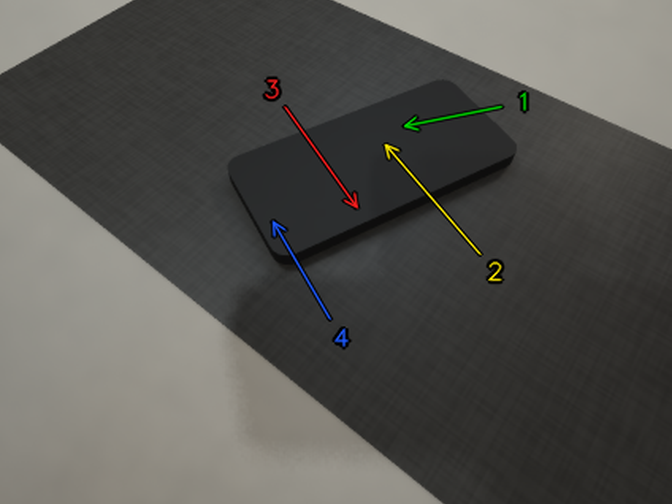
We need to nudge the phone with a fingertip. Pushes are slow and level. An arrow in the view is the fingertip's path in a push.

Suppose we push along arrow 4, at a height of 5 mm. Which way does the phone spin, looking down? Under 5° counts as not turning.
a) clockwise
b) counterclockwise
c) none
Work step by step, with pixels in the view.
The push goes from (330, 319) to (273, 222).
In the view, it goes mostly up.
The center of mass is at (373, 161).
The push's line passes left of the center of mass.
Pushing up, left of the center of mass, turns it clockwise.
Answer: a
